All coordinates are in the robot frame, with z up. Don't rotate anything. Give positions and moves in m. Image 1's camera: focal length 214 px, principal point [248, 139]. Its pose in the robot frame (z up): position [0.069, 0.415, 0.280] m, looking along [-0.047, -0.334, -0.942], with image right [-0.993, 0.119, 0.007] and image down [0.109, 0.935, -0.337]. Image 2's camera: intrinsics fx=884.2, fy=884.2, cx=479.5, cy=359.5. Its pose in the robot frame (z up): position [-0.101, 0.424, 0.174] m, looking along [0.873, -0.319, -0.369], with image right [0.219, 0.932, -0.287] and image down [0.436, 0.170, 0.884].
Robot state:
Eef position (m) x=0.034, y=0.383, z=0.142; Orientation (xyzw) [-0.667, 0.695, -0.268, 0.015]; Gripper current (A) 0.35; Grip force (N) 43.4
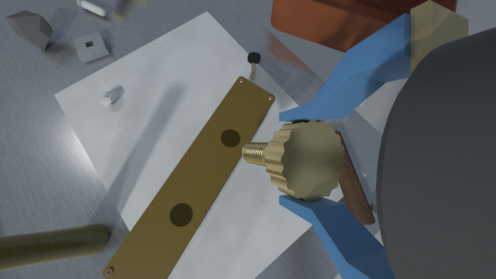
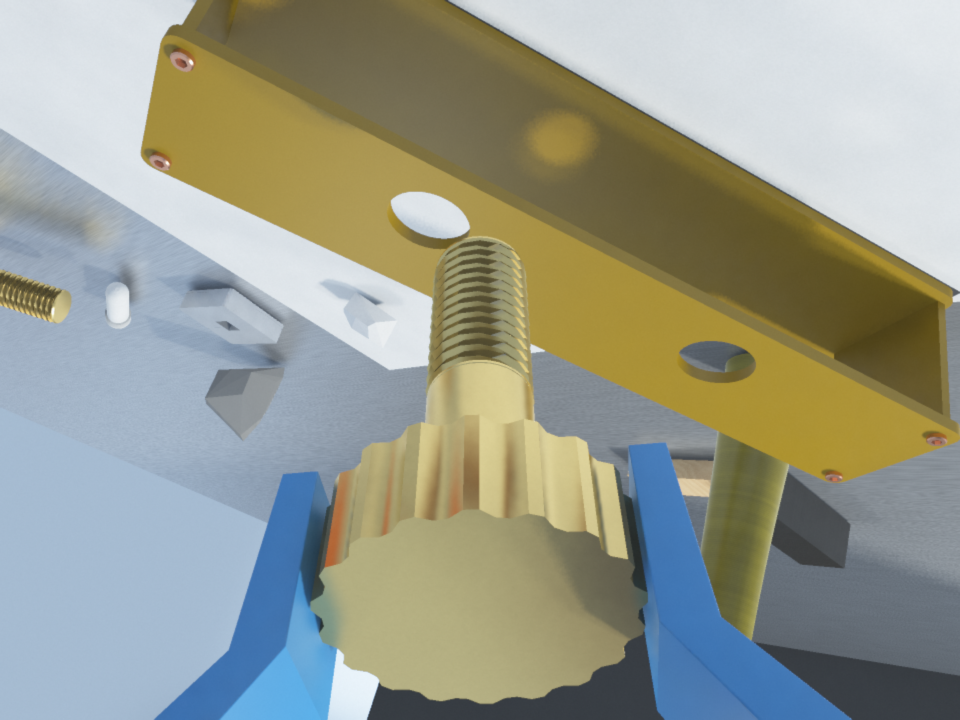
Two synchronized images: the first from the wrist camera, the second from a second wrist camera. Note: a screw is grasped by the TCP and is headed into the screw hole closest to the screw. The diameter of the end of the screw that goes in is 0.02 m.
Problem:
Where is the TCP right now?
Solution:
x=0.034, y=0.383, z=0.142
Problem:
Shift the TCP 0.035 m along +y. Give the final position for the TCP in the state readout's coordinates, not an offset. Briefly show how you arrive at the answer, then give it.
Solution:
Now at x=0.034, y=0.383, z=0.142
Move by x=0.000, y=0.035, z=0.000
x: 0.034 + 0.000 = 0.034
y: 0.383 + 0.035 = 0.418
z: 0.142 + 0.000 = 0.142
Answer: x=0.034, y=0.418, z=0.142
